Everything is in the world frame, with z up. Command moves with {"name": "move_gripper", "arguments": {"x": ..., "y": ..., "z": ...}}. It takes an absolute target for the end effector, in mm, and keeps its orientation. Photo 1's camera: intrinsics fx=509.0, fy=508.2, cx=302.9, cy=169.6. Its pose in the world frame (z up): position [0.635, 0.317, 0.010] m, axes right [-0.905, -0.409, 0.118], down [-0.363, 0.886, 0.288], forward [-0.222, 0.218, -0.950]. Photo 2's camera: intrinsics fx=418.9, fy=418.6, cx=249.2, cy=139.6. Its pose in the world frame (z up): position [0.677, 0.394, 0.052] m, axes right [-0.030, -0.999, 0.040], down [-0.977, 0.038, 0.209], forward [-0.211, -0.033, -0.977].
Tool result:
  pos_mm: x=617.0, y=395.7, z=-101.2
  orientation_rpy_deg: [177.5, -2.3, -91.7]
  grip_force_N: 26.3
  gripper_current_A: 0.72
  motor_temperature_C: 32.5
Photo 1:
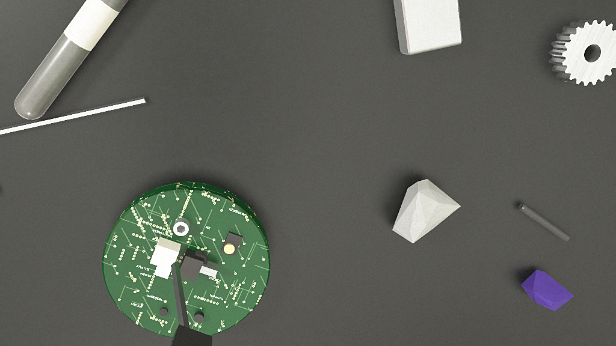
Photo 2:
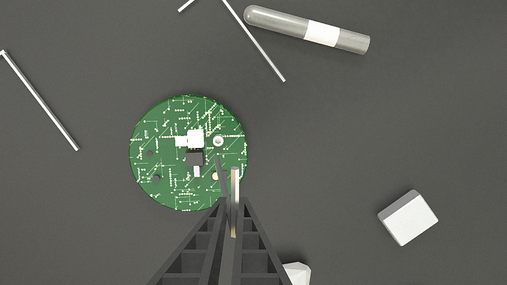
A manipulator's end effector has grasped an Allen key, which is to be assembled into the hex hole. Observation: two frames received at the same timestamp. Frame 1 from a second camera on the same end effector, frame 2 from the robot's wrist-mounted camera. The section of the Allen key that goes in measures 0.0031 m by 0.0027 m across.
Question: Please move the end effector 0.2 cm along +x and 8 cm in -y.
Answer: {"name": "move_gripper", "arguments": {"x": 619.0, "y": 315.7, "z": -101.2}}

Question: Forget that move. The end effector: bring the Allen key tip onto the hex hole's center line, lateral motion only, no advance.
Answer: {"name": "move_gripper", "arguments": {"x": 618.5, "y": 395.7, "z": -101.2}}
